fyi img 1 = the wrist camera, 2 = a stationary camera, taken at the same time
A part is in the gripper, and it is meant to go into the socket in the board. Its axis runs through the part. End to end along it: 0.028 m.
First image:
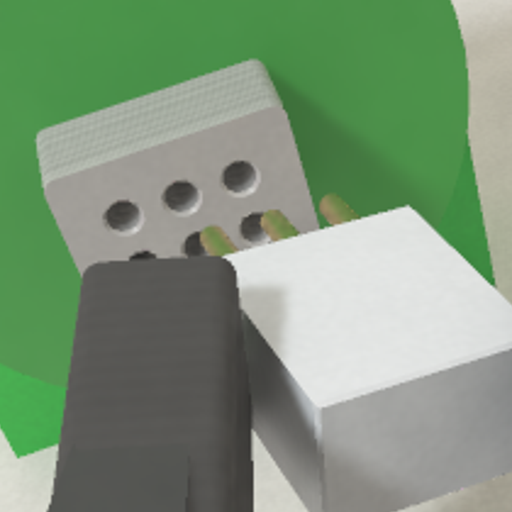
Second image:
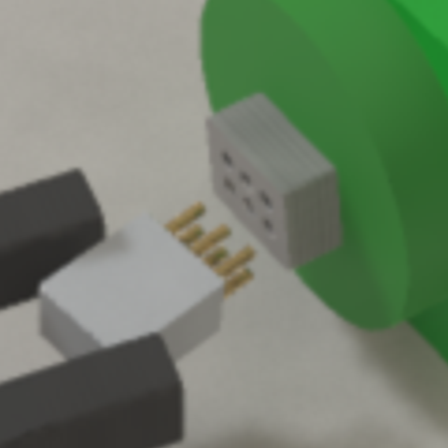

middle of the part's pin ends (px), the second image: [225, 240]

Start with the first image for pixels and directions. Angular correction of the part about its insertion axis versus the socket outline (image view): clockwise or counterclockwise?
counterclockwise

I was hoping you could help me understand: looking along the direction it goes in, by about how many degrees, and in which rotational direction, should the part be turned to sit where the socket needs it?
11° counterclockwise
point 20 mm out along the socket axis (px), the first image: [233, 361]
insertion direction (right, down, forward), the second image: [0.83, -0.43, 0.35]
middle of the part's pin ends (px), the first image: [274, 248]
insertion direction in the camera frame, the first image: [-0.25, -0.66, 0.70]
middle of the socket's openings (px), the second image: [247, 194]
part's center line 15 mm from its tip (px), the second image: [146, 296]
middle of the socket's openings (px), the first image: [191, 223]
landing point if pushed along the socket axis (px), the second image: [269, 218]
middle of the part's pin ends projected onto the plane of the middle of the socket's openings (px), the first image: [257, 203]
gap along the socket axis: 7.4 mm

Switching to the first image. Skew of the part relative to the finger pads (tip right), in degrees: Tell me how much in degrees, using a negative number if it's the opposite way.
-21
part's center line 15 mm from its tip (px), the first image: [352, 341]
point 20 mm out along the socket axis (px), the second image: [127, 253]

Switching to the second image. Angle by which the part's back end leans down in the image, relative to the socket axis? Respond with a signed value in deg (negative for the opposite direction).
8

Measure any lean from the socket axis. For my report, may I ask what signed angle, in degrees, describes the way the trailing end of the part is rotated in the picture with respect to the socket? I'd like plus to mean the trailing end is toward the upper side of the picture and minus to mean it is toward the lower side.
-8°

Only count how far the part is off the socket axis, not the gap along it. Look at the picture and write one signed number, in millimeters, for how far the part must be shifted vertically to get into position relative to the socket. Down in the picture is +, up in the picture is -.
-4.4 mm

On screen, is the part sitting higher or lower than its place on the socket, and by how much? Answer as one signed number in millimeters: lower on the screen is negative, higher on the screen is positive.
-4.4 mm
